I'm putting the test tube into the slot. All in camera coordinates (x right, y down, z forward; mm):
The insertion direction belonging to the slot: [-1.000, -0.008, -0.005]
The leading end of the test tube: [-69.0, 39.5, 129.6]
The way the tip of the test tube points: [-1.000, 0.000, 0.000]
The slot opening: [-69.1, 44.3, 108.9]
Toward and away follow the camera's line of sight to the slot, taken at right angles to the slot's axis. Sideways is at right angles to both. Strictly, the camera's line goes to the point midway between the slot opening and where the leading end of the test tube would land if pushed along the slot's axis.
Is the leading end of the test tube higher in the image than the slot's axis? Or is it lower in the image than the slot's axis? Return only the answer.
higher
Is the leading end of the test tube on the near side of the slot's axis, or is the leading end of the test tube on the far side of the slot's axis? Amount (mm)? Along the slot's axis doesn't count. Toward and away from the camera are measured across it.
far side, 18 mm
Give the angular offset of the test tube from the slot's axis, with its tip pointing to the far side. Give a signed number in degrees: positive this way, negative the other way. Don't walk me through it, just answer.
0
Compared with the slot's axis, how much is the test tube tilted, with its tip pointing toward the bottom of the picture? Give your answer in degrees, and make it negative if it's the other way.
0
